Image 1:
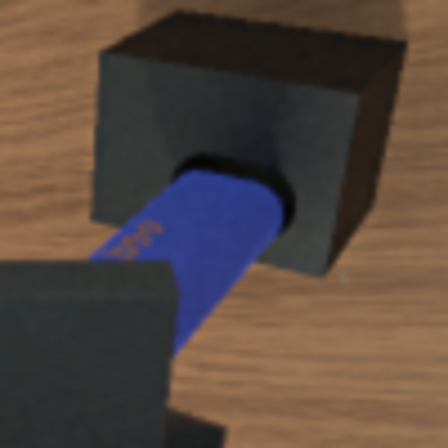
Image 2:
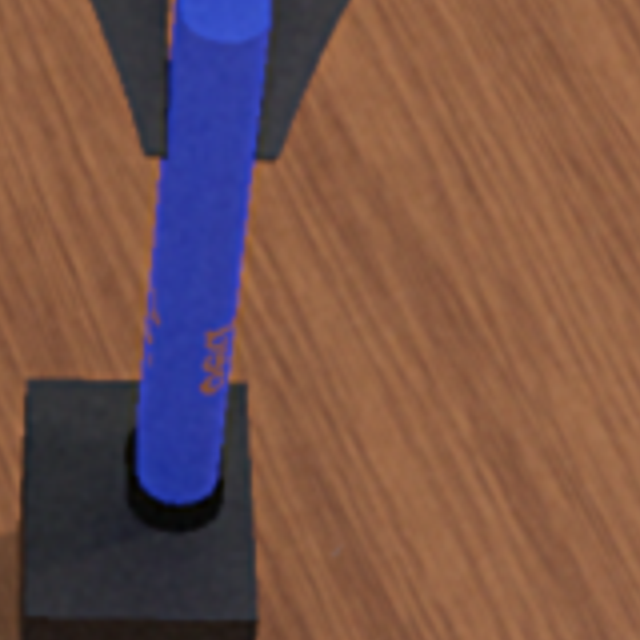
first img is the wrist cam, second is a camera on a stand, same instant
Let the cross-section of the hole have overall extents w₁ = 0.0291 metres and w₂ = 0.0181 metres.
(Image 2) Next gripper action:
It's lined up and straight, so slide it straight in.
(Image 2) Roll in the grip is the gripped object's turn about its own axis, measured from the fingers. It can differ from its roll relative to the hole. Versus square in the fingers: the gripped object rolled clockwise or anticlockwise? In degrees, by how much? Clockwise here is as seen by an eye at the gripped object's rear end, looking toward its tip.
0°
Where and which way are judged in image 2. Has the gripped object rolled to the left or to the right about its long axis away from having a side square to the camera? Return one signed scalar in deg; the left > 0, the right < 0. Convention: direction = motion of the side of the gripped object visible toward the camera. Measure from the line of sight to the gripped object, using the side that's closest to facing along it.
-6
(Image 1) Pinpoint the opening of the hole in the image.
(231, 197)
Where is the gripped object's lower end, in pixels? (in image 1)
(225, 207)
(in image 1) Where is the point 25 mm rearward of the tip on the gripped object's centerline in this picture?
(180, 253)
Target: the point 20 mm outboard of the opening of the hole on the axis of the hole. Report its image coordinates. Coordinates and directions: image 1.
(197, 230)
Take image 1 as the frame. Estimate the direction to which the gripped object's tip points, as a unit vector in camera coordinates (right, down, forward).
[0.52, -0.44, 0.73]
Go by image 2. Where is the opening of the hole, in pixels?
(174, 473)
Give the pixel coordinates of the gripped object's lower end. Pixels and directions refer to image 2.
(177, 450)
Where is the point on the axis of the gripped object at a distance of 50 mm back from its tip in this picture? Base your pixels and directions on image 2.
(196, 262)
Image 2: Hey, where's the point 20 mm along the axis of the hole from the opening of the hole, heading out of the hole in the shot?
(180, 401)
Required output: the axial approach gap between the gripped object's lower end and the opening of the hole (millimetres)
5.8 mm
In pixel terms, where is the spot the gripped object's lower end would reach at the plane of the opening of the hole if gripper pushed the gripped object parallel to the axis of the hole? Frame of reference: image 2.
(175, 470)
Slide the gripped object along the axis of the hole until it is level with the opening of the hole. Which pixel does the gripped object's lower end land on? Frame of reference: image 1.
(234, 198)
